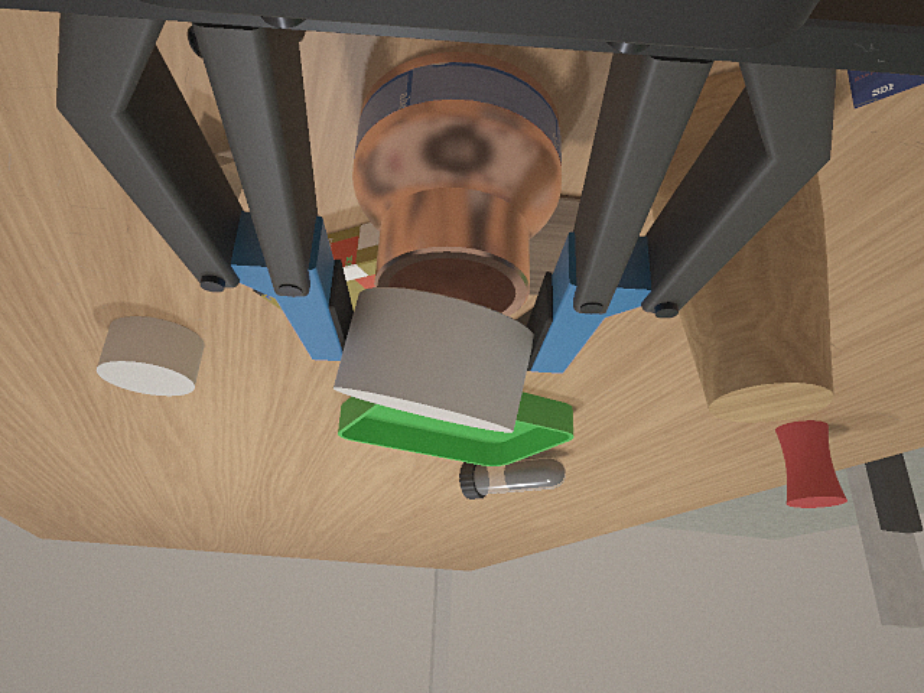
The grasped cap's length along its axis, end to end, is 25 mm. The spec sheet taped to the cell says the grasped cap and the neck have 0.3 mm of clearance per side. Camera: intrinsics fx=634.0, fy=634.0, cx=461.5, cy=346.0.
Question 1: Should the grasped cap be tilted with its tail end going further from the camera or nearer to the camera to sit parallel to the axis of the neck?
Nearer
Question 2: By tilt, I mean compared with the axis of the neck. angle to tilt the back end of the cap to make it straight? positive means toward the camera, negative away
+16°
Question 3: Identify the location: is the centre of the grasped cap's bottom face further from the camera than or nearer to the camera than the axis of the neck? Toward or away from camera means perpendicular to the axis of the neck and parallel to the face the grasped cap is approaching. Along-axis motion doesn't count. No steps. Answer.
Nearer
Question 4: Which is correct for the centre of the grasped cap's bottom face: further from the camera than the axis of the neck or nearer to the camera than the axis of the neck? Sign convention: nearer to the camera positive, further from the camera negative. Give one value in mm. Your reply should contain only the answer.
5
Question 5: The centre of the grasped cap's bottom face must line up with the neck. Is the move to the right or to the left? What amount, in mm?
Right, 1 mm
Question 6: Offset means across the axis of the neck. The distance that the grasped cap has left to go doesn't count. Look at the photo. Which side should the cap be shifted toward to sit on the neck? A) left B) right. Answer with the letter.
B
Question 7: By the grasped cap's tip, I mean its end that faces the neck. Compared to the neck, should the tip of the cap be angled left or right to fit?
Left.
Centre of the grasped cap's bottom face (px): [446, 317]
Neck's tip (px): [451, 293]
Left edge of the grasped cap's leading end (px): [359, 297]
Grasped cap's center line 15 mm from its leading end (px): [432, 374]
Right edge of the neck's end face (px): [526, 297]
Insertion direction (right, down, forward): [0.03, -0.90, 0.43]
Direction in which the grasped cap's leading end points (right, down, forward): [0.23, -0.96, 0.17]
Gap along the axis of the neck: 10 mm
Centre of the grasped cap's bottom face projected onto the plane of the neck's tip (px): [448, 284]
